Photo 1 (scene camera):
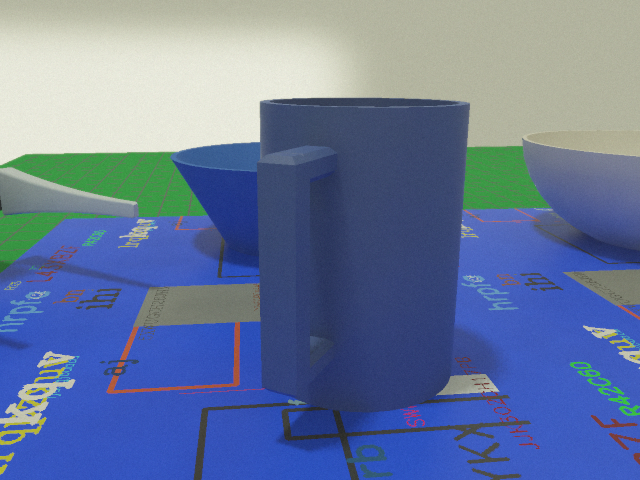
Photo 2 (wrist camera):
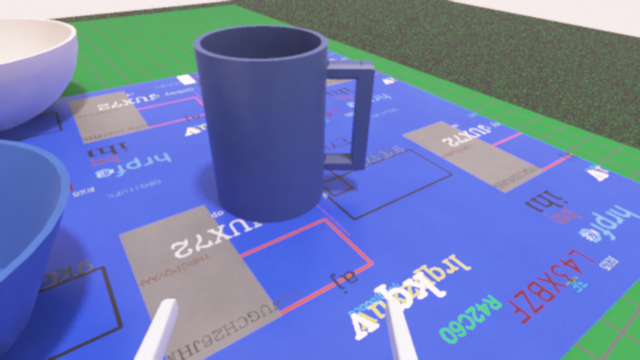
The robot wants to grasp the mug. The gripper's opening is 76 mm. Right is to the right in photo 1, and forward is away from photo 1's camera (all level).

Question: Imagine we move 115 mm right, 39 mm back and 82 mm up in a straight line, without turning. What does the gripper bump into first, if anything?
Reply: Nothing
